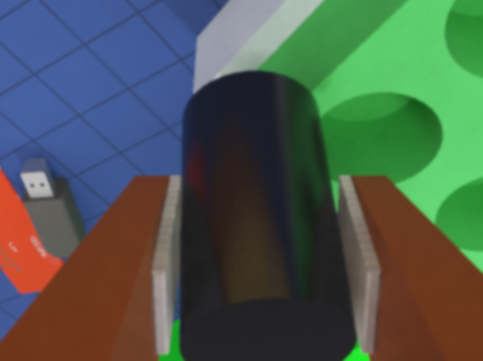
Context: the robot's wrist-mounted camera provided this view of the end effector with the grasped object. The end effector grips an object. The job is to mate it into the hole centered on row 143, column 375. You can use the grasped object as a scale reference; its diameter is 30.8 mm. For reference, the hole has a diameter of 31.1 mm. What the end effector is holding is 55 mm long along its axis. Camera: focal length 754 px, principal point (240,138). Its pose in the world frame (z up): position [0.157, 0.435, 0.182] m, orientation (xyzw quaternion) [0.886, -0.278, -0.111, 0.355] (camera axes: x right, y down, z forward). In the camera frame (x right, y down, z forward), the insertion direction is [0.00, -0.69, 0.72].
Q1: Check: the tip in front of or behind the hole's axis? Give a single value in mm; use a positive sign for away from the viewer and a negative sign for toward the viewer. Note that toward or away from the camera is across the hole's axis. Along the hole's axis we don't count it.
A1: -12
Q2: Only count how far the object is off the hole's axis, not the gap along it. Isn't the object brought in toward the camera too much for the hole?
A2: Yes
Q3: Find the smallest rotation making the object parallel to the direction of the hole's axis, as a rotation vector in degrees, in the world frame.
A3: [-3, -1, 0]
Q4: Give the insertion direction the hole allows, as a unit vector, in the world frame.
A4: [0.00, 0.00, -1.00]
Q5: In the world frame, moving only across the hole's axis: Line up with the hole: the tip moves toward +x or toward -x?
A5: +x
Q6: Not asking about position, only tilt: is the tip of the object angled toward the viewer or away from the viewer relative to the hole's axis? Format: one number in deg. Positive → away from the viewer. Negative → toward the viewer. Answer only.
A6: -3
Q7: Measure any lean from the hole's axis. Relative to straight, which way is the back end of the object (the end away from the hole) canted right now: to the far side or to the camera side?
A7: Far side
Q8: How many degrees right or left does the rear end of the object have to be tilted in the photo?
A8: 2° left.
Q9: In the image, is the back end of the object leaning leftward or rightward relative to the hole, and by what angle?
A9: Rightward, 2°
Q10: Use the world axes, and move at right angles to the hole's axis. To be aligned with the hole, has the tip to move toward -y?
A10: Yes
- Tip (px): (251,122)
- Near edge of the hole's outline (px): (374,92)
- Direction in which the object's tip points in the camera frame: [-0.04, -0.72, 0.69]
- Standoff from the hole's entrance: 2 mm
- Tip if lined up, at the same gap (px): (376,149)
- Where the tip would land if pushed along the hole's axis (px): (251,116)
